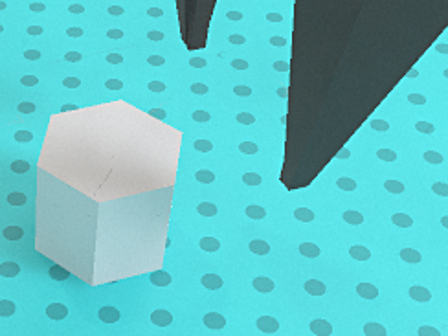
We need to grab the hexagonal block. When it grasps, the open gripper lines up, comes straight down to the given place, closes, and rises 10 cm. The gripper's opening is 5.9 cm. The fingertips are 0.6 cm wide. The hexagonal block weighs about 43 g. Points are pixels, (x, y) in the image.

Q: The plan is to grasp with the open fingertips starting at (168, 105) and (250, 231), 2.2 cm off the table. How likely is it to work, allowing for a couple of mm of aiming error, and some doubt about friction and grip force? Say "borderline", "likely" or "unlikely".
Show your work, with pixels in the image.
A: Way in: clear.
Between the pads: nothing. They close 0.6 cm to the side of it.
Answer: unlikely
